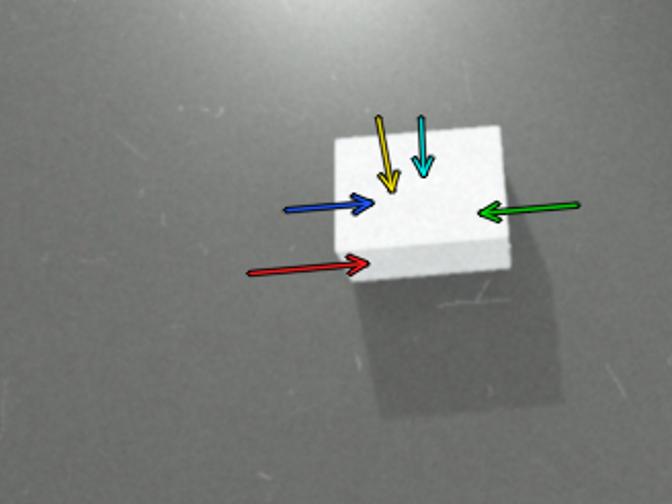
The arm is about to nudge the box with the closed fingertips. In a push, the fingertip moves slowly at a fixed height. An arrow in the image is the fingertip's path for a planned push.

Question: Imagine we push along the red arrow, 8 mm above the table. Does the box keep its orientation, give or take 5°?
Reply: No.
